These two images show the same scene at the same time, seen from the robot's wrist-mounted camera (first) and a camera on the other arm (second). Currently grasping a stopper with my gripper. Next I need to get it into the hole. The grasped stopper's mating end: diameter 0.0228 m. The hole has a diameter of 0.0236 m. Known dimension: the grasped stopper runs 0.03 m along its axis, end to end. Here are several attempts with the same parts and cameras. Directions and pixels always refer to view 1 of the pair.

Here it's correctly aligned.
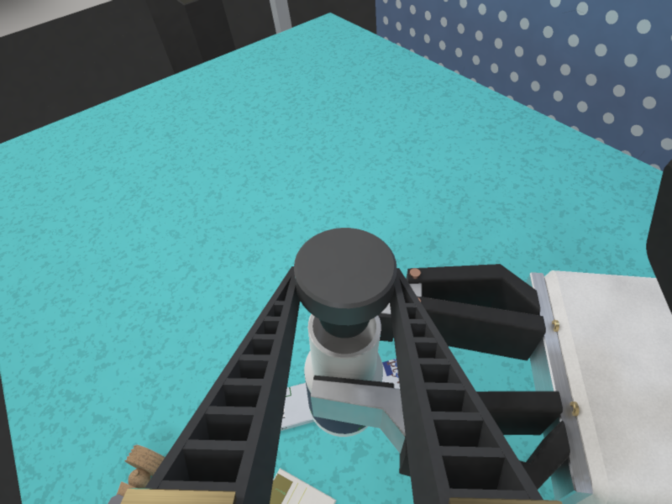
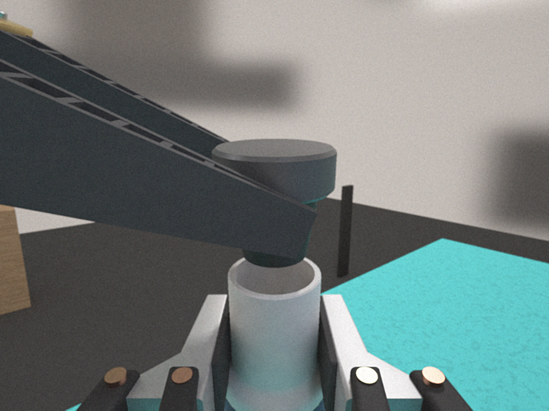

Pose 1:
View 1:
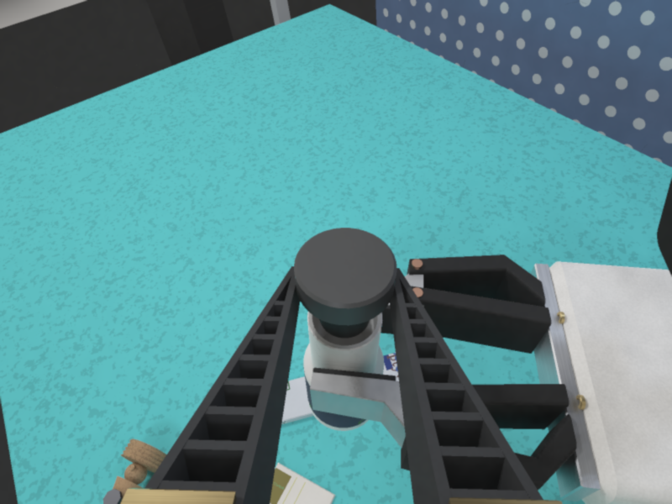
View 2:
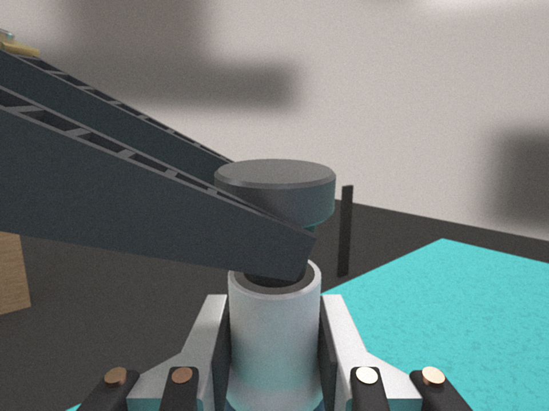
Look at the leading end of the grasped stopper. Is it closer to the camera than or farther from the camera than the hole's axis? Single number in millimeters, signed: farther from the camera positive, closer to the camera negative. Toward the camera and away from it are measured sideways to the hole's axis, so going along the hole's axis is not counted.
-0.1
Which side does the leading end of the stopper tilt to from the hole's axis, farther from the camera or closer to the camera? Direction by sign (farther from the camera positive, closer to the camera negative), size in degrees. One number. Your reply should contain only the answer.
-1
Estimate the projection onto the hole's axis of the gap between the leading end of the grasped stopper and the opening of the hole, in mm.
0.2 mm
